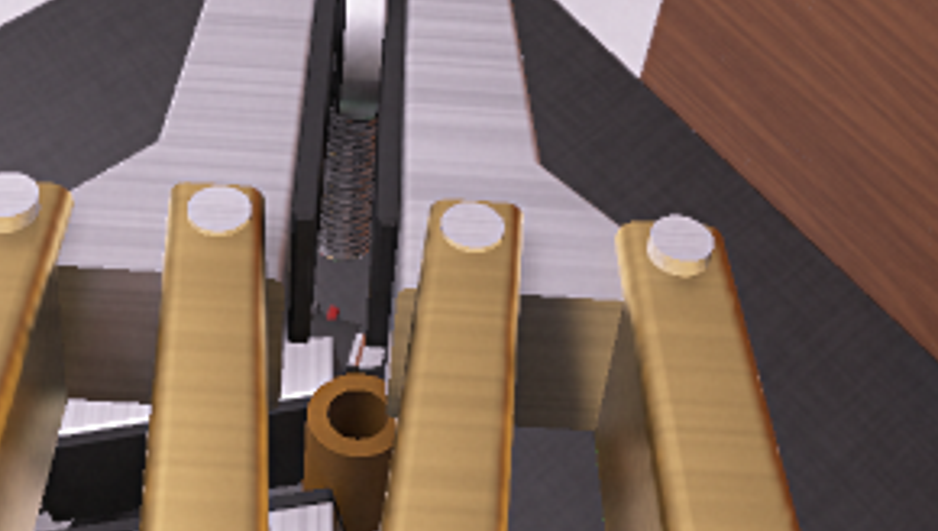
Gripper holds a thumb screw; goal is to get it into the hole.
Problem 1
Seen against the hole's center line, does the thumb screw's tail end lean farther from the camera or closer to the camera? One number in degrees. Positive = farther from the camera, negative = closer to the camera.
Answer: 6
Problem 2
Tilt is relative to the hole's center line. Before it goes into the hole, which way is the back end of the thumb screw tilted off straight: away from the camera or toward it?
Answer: The back end is tilted 6° away from the camera.
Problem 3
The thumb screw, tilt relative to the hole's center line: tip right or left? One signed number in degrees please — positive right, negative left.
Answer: 0
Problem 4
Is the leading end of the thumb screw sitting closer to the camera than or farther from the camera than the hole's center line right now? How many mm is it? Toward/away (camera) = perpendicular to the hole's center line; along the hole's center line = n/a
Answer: 3 mm closer
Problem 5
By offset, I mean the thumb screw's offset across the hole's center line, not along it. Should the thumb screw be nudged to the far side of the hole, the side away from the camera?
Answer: Yes
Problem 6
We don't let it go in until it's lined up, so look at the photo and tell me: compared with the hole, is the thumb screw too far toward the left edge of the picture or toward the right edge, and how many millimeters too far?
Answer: Toward the left edge, 3 mm
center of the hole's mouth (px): [357, 414]
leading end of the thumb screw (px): [342, 244]
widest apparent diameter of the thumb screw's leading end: 56 px
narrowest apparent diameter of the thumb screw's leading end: 35 px
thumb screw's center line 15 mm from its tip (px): [351, 121]
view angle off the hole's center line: 39°
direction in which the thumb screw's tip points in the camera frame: [-0.08, 0.89, 0.45]
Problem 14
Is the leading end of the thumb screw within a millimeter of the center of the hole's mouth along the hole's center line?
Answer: no
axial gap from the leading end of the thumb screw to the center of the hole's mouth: 30 mm
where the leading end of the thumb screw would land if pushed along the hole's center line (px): [328, 436]
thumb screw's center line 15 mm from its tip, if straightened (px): [350, 131]
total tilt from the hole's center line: 6°
